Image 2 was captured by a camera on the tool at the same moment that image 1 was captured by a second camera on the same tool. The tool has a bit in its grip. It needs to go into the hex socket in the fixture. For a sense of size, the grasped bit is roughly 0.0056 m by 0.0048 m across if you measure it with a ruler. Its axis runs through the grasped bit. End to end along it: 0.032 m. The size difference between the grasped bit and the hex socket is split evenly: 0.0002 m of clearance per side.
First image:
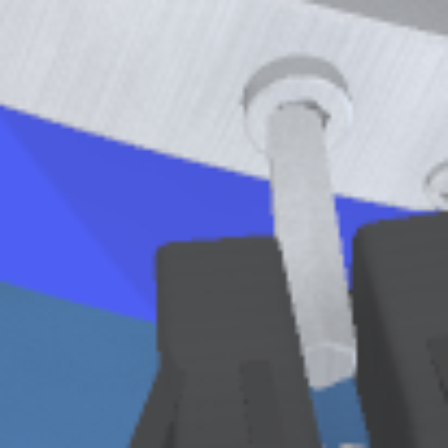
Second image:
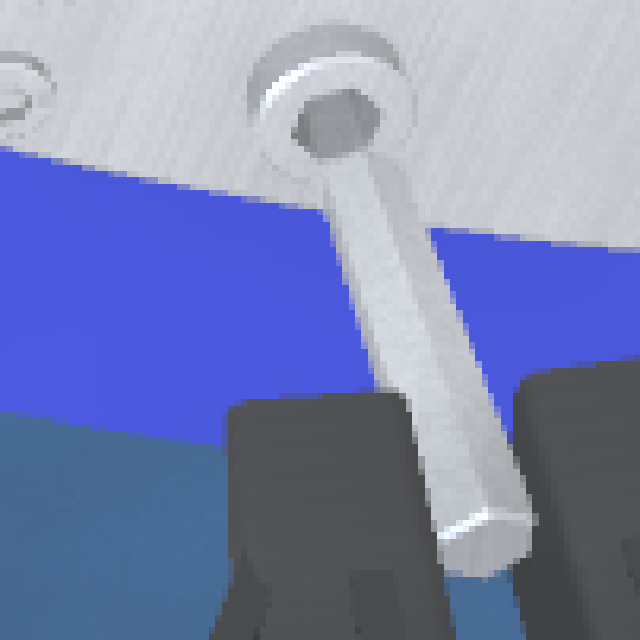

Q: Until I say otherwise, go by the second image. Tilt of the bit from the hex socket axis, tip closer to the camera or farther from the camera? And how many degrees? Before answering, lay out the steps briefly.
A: Tip at (360, 180)
30 mm back along its center line: (478, 524)
If it were straight, that would be at (478, 524)
The difference has a component of 0.0 px closer to the camera
At about 12.03 px/mm, that's 0.0 / 12.03 = 0.0 mm
Its rear end leans asin(0.0 / 30) = 0° that way
Final answer: 0 deg
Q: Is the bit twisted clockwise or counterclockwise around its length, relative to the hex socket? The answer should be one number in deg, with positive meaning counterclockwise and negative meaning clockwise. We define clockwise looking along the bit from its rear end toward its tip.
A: 21
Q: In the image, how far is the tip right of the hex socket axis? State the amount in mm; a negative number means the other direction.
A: 0.3
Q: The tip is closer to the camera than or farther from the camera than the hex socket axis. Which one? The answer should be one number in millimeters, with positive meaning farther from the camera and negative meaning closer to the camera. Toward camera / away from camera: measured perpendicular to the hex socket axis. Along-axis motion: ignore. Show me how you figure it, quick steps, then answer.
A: The second image: tip at (360, 180), hex socket at (337, 124)
The first image: tip at (292, 124), hex socket at (298, 122)
Let g be the gap along the axis, d the offset away from the second image's camera, and s the offset to the right in the second image
s ≈ 0.3 mm
In the second image it looks 3.9 mm out along the axis: 0.6 g + 0.8 d = 3.9
In the first image it looks 0.1 mm out along the axis: 0.58 g - 0.81 d + 0.1 s = 0.1
Solving: g = 3.4 mm, d = 2.3 mm
Final answer: 2.3
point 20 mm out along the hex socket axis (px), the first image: (316, 256)
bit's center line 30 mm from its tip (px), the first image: (319, 351)
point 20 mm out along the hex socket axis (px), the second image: (405, 326)
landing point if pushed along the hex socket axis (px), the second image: (350, 150)
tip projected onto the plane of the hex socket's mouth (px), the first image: (290, 104)
